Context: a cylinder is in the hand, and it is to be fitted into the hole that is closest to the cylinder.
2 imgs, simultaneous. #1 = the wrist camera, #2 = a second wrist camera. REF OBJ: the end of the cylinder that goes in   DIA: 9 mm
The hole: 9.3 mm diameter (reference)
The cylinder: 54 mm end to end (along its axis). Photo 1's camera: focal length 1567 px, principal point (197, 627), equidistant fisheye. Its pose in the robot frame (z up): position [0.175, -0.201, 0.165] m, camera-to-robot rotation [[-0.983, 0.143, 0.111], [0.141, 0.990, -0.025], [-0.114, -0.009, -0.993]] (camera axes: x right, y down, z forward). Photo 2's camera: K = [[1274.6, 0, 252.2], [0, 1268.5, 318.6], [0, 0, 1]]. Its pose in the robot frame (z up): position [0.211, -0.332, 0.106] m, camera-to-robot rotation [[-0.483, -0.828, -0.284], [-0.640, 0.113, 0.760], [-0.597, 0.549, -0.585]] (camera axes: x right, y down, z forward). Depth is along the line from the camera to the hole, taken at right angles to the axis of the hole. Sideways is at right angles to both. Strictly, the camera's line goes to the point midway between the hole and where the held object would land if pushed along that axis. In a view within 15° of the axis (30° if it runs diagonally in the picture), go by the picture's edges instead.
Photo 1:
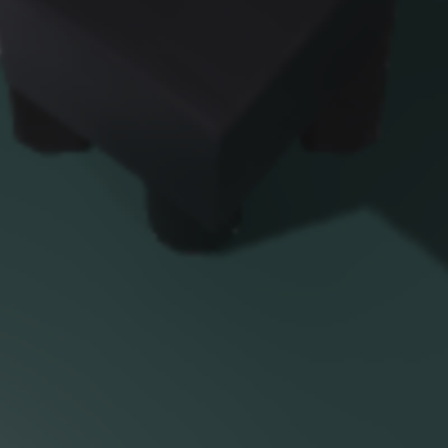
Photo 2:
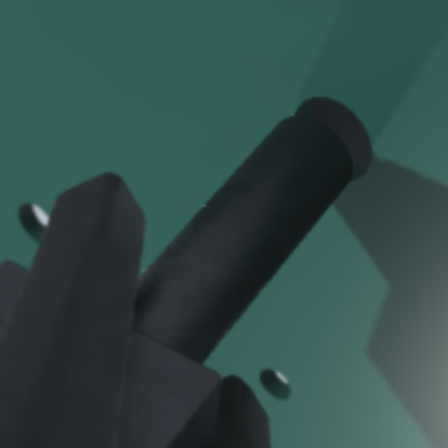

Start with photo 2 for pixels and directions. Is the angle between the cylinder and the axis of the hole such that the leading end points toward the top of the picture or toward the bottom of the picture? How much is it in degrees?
7 deg up
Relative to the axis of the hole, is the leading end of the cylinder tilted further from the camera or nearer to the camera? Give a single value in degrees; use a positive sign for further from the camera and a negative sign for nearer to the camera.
0
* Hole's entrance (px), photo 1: (194, 208)
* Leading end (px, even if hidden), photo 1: (194, 211)
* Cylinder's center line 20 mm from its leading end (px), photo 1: (193, 133)
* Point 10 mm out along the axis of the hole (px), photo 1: (182, 179)
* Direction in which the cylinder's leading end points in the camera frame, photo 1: [0.00, 0.07, 1.00]
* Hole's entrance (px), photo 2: (332, 139)
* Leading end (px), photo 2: (315, 151)
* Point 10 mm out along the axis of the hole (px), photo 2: (271, 189)
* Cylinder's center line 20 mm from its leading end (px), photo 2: (206, 278)
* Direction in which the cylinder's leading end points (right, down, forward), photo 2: [0.51, -0.64, 0.58]
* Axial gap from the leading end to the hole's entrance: 2.0 mm
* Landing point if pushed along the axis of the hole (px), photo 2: (326, 141)
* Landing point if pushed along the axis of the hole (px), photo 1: (196, 216)
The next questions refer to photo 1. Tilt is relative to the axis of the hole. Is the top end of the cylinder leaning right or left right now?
Right
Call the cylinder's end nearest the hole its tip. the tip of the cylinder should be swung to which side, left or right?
right
